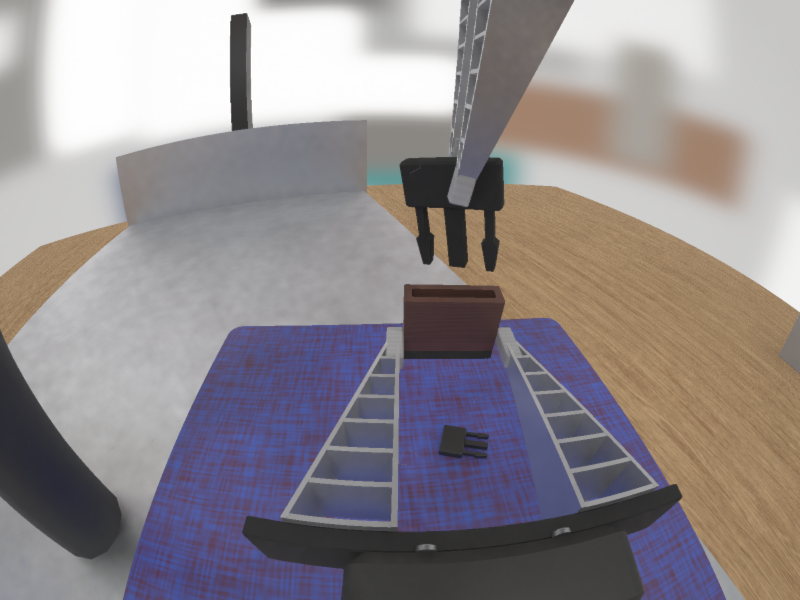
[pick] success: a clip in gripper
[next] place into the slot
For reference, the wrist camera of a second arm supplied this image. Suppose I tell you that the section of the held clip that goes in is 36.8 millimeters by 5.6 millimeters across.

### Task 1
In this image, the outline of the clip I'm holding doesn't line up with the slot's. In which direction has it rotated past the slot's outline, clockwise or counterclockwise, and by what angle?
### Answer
Clockwise, 24.0°.

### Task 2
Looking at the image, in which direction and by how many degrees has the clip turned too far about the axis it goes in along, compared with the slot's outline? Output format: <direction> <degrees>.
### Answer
clockwise 24.0

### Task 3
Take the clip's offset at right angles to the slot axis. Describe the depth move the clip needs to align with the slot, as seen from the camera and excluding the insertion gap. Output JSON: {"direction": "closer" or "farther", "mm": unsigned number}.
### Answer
{"direction": "closer", "mm": 10.7}

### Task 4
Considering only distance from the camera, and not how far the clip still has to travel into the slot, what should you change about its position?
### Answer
Move it closer to the camera

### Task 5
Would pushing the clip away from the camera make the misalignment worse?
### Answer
Yes

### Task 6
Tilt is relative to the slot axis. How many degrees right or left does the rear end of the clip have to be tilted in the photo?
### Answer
9.4° right.

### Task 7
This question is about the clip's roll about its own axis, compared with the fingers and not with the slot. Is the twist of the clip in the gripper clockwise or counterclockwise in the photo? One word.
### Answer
clockwise

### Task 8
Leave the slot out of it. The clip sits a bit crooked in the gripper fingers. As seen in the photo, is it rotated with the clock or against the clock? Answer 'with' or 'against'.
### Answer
with
